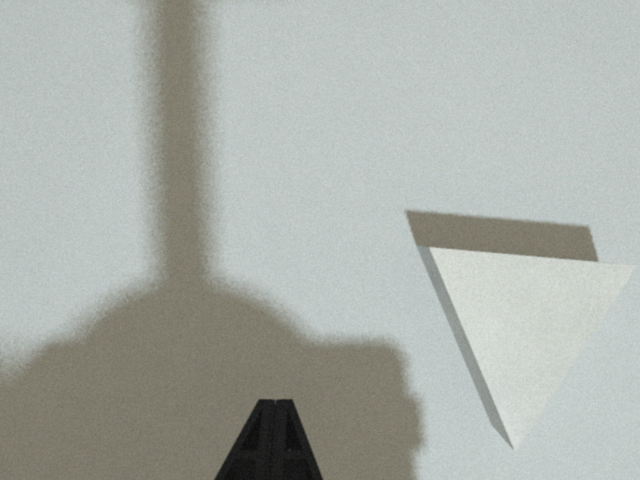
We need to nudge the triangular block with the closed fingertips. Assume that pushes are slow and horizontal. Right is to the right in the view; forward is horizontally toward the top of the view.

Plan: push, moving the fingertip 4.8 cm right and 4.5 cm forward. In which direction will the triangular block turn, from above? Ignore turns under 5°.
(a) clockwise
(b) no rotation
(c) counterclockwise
a
